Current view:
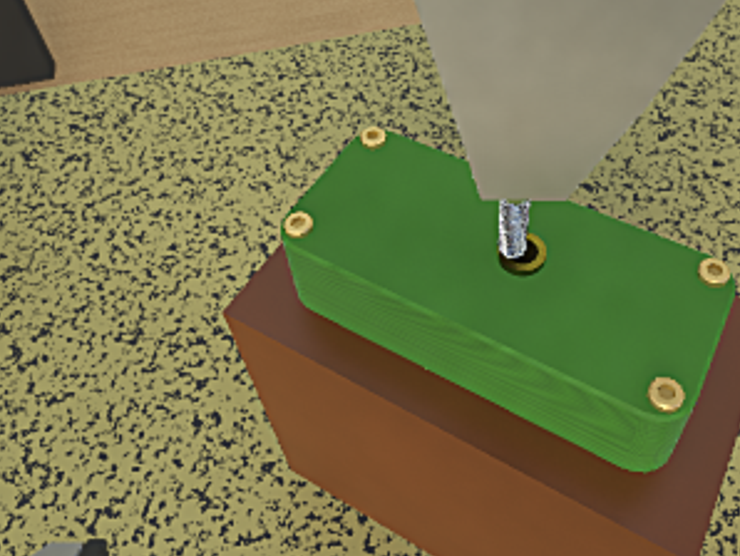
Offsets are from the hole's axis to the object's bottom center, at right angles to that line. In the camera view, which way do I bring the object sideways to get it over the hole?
To the right

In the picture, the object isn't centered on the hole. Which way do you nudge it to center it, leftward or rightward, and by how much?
Rightward, 2.2 mm

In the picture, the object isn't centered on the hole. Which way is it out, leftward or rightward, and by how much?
Leftward, 2.2 mm
